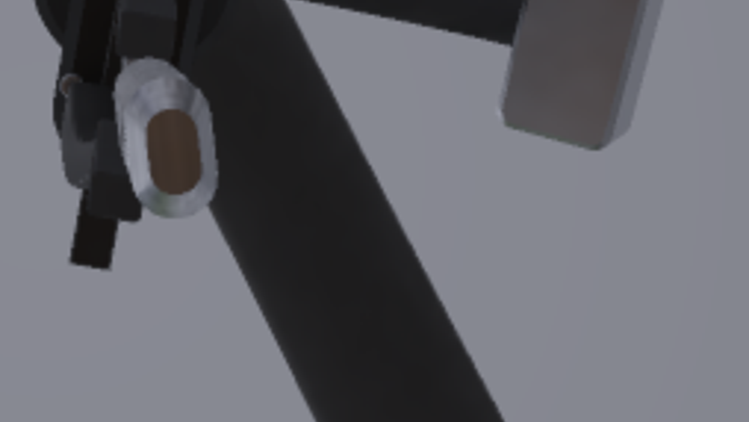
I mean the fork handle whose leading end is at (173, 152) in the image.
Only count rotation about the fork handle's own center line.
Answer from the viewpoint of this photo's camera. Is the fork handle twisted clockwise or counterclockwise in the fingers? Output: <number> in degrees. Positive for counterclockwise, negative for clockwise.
+17
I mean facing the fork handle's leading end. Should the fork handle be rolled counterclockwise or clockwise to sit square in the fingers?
Clockwise
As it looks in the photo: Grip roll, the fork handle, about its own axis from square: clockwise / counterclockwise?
Counterclockwise
